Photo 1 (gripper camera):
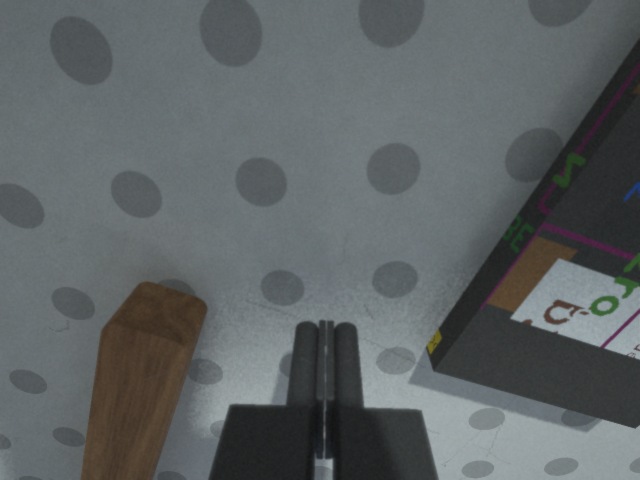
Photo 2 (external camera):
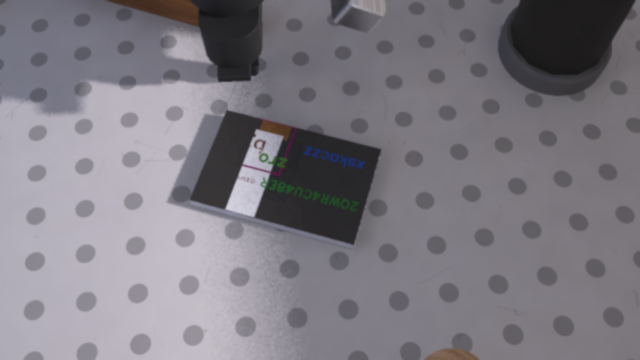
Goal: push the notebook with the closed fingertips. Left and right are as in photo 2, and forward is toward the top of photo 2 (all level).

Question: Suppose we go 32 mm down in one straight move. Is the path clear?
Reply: No.
